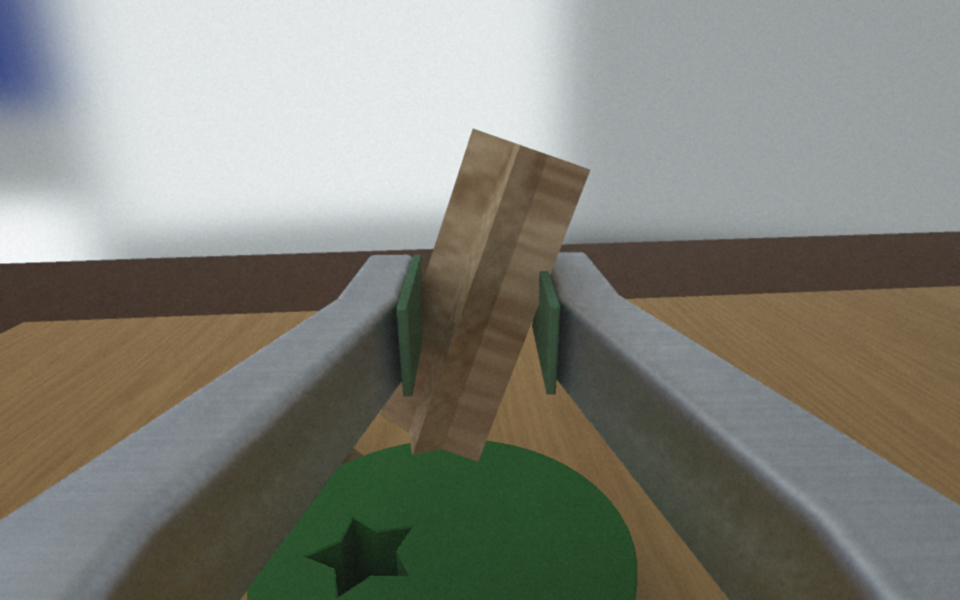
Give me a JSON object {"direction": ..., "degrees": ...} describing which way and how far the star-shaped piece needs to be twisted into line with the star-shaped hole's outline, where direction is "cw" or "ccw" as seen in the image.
{"direction": "ccw", "degrees": 4}

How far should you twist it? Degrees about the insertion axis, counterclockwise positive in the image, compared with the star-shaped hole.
+4

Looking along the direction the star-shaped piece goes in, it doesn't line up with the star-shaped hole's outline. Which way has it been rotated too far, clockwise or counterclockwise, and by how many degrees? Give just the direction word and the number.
clockwise 4

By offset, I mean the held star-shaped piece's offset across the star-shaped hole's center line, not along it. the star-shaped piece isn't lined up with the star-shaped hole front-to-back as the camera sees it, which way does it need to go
back, away from the camera

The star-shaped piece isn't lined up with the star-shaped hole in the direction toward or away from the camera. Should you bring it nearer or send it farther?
Farther

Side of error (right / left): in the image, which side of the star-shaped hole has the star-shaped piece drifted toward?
Right

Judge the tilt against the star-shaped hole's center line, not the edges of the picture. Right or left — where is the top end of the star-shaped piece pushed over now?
It is pushed over to the right.

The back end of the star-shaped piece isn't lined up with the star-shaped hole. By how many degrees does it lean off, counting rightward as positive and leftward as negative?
+20°
